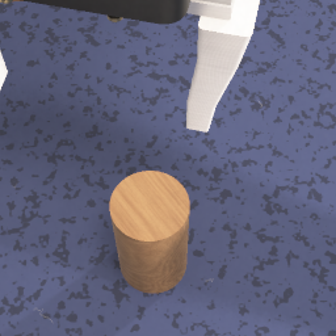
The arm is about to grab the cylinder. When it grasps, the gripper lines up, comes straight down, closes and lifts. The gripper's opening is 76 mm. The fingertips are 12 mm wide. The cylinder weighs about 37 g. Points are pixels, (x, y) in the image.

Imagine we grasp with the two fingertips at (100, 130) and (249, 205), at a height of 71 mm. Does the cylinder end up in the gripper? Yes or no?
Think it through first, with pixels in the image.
Way in: clear.
Between the pads: nothing. They close 8 mm short of it.
Answer: No
